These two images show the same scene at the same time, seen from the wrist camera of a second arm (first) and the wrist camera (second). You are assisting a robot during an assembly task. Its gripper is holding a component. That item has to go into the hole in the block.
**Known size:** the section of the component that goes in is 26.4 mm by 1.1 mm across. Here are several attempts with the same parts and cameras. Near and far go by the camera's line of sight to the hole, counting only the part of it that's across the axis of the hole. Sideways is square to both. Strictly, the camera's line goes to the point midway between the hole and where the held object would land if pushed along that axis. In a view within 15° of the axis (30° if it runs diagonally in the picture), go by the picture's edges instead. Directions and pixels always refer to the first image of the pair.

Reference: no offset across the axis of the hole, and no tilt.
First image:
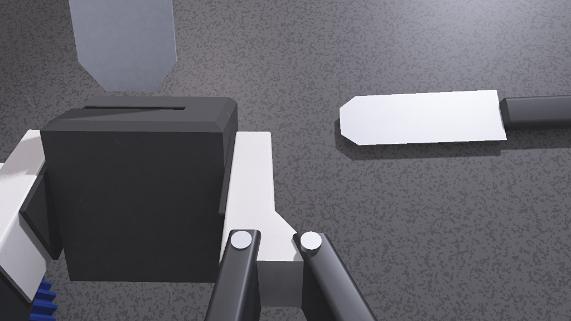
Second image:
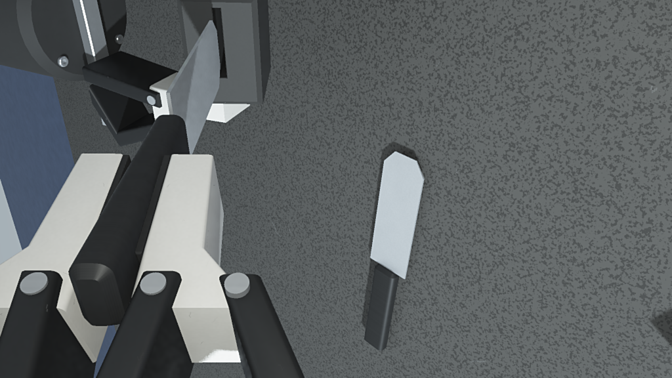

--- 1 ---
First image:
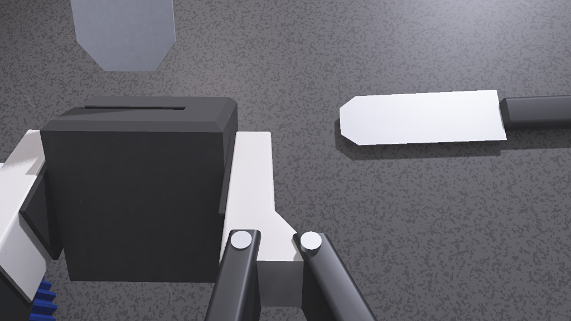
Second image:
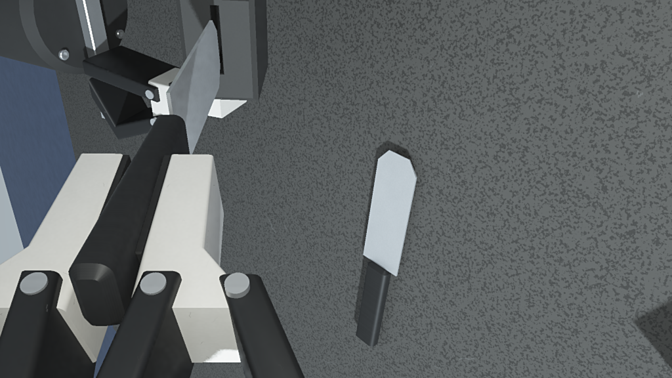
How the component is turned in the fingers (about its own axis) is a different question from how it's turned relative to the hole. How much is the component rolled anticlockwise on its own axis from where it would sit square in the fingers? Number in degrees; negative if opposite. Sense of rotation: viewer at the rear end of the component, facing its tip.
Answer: 0

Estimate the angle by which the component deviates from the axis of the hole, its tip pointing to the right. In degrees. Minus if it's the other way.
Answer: 0

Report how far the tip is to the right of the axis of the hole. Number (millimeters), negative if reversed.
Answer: 0.3

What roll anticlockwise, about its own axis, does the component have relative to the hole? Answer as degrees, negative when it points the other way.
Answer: 1

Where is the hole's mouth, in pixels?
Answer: (133, 107)

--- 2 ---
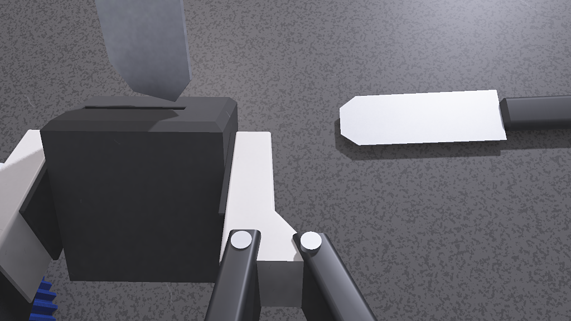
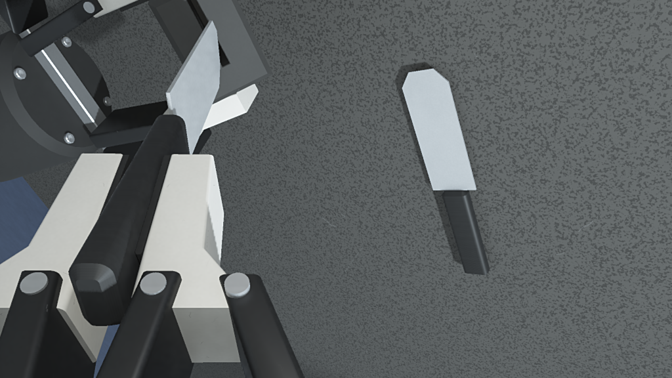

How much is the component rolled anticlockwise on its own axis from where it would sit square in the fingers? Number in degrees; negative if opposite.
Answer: 0

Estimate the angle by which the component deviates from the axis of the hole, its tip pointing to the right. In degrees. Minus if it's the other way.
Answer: 4

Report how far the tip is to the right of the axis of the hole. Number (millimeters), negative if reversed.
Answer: 5.9

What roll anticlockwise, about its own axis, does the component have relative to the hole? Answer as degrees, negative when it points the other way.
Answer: -23

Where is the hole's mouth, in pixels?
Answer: (133, 107)

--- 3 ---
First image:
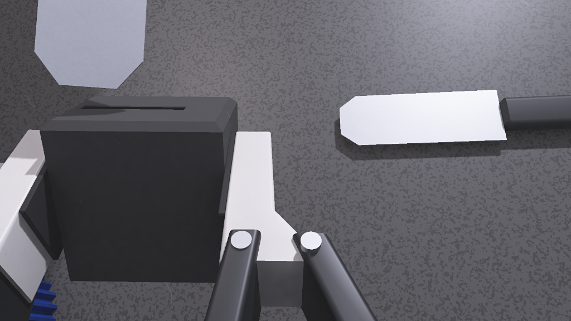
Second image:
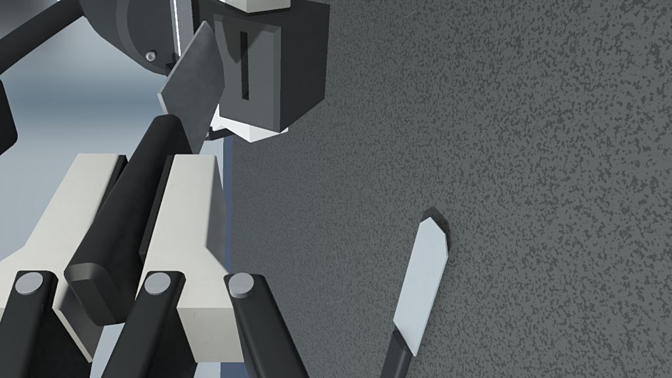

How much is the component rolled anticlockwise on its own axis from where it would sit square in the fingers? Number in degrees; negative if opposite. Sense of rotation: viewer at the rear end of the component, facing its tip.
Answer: 10

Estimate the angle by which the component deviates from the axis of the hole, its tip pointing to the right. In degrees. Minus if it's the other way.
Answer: -11

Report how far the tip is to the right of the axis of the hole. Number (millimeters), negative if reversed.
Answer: -10.6

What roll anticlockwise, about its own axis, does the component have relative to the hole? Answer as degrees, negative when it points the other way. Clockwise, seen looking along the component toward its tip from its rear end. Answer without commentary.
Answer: 12

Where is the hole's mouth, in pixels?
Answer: (133, 107)
